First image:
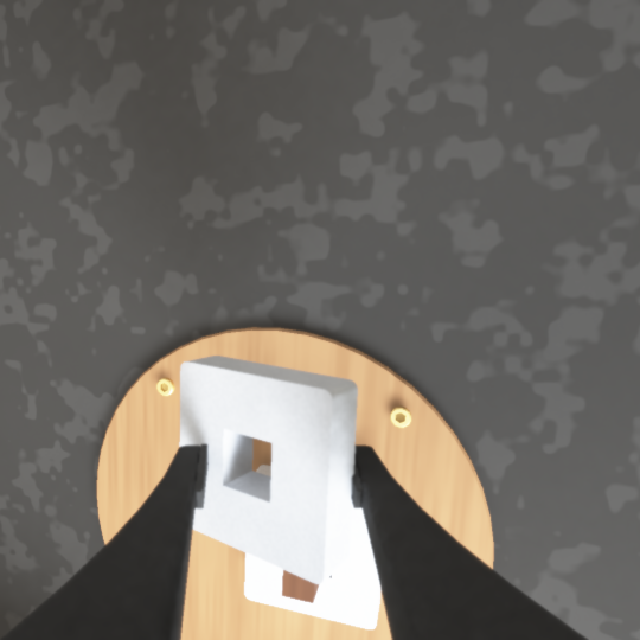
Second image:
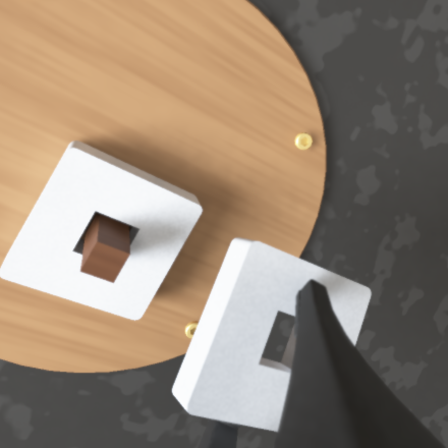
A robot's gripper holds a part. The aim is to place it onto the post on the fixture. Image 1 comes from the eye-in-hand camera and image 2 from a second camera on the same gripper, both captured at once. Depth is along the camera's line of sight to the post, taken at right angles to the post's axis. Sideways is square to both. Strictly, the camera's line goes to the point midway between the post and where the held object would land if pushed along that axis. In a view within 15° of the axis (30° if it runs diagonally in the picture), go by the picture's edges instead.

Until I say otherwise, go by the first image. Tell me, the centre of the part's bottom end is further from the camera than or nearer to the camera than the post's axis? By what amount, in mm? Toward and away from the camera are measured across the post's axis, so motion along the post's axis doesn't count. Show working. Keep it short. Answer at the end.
The first image: leading end at (275, 451), post at (298, 585)
The second image: leading end at (269, 332), post at (105, 262)
Let g be the gap along the axis, d the offset away from the first image's camera, and s the offset to the right in the first image
s ≈ -17.9 mm
In the first image it looks -21.5 mm out along the axis: 0.6 g + 0.8 d + 0.08 s = -21.5
In the second image it looks 17.6 mm out along the axis: 0.41 g - 0.66 d + 0.63 s = 17.6
Solving: g = 13.6 mm, d = -35.3 mm
Answer: 35.3 mm nearer
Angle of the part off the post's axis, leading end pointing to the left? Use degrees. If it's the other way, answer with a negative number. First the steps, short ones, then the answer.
Leading end at (275, 451)
10 mm back along its center line: (246, 465)
If it were straight, that would be at (261, 470)
The difference has a component of 16.1 px to the left
At about 5.14 px/mm, that's 16.1 / 5.14 = 3.1 mm
Its rear end leans asin(3.1 / 10) = 18° that way, so its leading end points to the right
Answer: -18
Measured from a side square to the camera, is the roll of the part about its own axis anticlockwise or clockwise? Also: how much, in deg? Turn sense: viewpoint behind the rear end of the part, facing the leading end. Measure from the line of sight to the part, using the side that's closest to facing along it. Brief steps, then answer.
Across its leading end, its midline runs from (273, 532) to (278, 366)
Square to the camera, that would run from (314, 534) to (239, 373)
So it's rolled about 34° clockwise
Answer: 34° clockwise
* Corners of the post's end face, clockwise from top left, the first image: (282, 566), (314, 573), (313, 603), (281, 596)
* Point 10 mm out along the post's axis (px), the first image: (287, 611)
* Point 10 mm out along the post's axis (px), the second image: (104, 282)
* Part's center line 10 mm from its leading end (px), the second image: (289, 343)
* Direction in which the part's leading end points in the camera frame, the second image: [-0.54, 0.03, 0.84]
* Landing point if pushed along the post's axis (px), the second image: (255, 305)
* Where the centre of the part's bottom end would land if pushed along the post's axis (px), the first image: (291, 429)
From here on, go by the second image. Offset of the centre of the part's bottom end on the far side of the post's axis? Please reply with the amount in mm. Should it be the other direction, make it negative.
24.3
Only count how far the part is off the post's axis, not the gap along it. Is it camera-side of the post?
No.
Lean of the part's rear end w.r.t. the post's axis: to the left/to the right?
Right
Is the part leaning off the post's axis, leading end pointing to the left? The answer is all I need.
Yes
